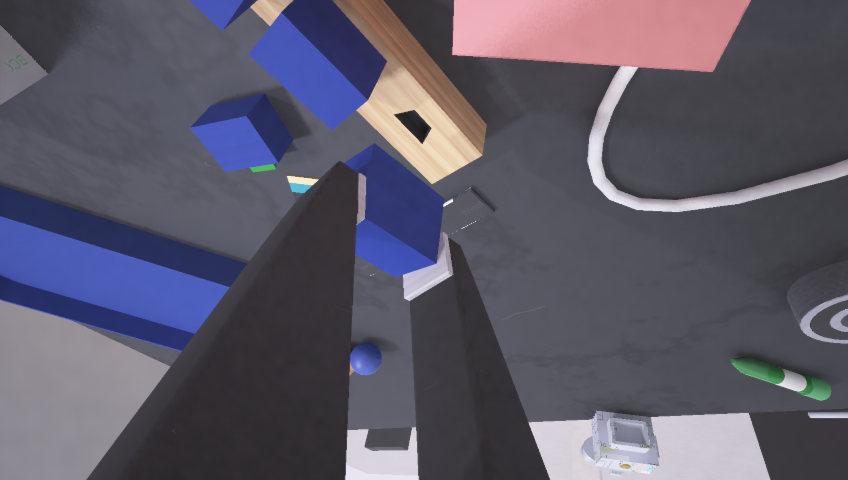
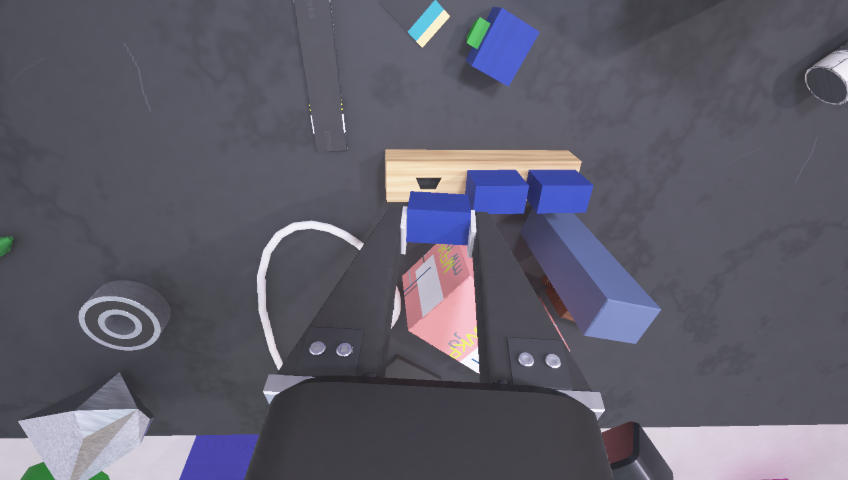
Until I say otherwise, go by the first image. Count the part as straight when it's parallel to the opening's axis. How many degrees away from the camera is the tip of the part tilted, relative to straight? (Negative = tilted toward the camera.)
-7°
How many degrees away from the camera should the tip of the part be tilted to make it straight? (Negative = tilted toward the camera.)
7°
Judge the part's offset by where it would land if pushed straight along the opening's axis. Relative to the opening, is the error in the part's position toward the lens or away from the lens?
Toward the lens
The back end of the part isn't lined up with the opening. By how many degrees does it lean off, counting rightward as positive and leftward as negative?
+5°
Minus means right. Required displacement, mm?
-1.6 mm
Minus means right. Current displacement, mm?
1.6 mm
